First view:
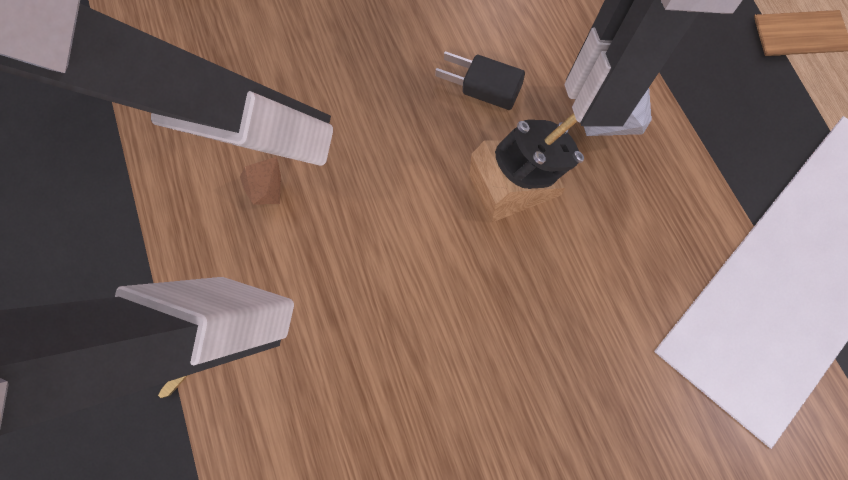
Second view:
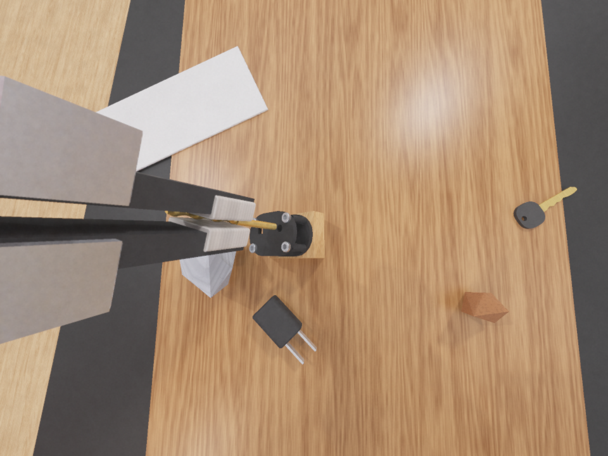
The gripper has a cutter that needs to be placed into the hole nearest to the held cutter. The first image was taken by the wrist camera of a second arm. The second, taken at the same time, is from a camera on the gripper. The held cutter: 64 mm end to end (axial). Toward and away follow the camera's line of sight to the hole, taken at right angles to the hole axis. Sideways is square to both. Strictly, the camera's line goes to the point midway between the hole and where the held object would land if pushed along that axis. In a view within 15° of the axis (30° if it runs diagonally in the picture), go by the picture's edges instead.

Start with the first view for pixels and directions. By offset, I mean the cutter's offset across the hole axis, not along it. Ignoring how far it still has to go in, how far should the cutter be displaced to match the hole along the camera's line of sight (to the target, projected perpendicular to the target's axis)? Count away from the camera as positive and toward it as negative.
+1.5 mm
